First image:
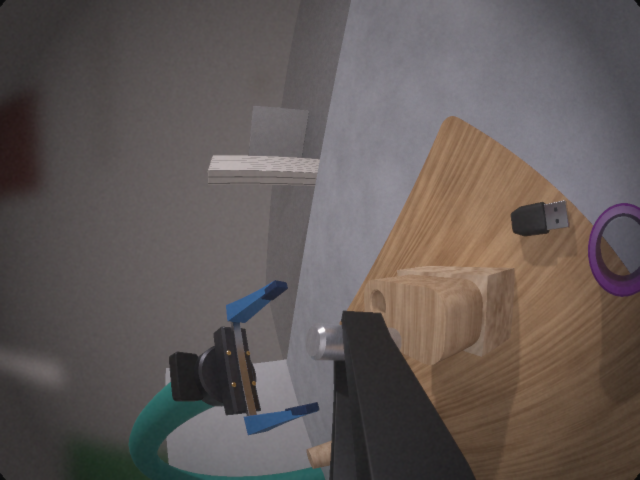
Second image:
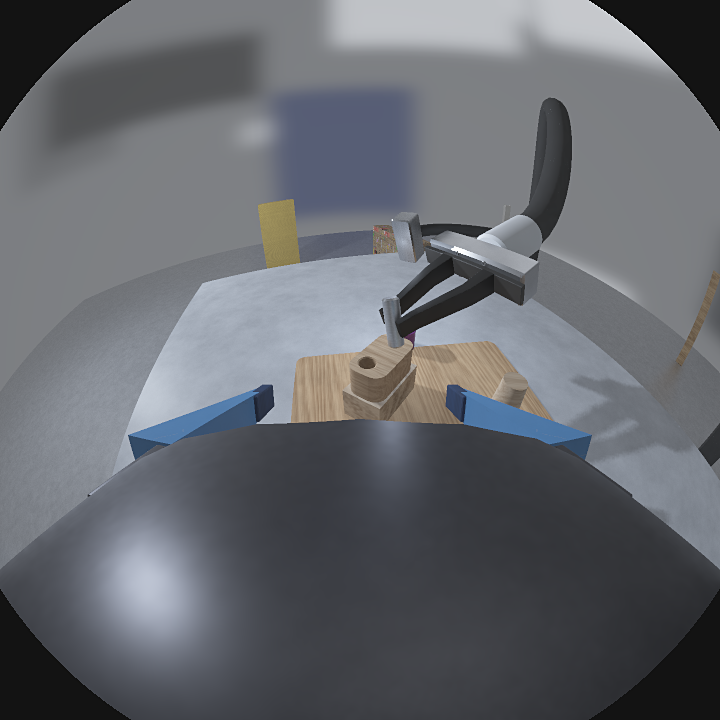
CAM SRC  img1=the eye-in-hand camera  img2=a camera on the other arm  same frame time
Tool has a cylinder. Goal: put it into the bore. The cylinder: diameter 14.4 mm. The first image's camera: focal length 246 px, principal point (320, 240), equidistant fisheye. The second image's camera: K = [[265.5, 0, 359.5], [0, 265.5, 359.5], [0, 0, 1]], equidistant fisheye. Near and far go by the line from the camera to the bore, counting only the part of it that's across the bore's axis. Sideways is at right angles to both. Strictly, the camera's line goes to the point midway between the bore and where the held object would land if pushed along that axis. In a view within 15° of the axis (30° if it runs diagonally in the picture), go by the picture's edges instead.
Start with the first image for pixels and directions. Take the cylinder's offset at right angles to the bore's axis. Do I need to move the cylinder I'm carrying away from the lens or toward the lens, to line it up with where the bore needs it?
I need to move it away from the lens.
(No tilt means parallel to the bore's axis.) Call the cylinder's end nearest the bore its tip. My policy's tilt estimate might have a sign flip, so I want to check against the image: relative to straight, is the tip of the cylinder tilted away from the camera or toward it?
The tip is tilted away from the camera.
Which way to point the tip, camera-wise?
Toward the camera.
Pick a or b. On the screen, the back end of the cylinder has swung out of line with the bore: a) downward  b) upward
b
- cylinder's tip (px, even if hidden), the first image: (392, 342)
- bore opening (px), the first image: (377, 304)
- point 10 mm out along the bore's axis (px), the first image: (361, 306)
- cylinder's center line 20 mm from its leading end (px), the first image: (359, 342)
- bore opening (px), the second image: (367, 362)
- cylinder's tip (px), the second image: (396, 345)
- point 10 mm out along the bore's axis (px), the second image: (367, 352)
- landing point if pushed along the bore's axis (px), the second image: (396, 353)
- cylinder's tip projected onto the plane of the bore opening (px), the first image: (405, 338)
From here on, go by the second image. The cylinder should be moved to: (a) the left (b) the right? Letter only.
a
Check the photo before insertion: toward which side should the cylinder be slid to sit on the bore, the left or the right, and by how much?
The left, 24 mm
